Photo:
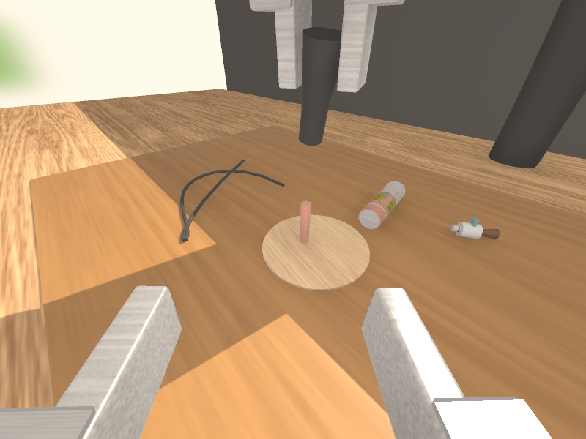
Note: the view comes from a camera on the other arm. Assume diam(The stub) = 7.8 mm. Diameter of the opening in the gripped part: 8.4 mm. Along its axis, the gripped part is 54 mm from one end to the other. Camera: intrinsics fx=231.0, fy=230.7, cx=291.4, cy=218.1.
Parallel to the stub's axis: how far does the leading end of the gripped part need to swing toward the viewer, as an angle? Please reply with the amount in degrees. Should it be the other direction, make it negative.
15
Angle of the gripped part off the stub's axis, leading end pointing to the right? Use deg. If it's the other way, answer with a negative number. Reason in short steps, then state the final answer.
Leading end at (310, 139)
50 mm back along its center line: (324, 45)
If it were straight, that would be at (315, 41)
The difference has a component of 8.1 px to the right
At about 2.02 px/mm, that's 8.1 / 2.02 = 4.0 mm
Its back end leans asin(4.0 / 50) = 5° that way, so its leading end points to the left
=> -5
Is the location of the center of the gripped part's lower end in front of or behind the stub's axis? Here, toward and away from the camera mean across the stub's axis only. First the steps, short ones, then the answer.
Leading end at (310, 139), stub at (306, 203)
Gap along the axis ≈ 46.9 mm
Pushed straight on, it lands at (307, 201)
Its miss has a component of 2.4 px away from the viewer
Scale that way ≈ 0.69 px/mm
Offset = 2.4 / 0.69 = 3.5 mm
=> Behind
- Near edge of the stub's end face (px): (305, 206)
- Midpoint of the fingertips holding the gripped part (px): (322, 85)
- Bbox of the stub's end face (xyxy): [300, 200, 311, 206]
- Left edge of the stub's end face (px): (300, 203)
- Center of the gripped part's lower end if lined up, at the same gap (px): (309, 140)
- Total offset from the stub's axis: 3.6 mm
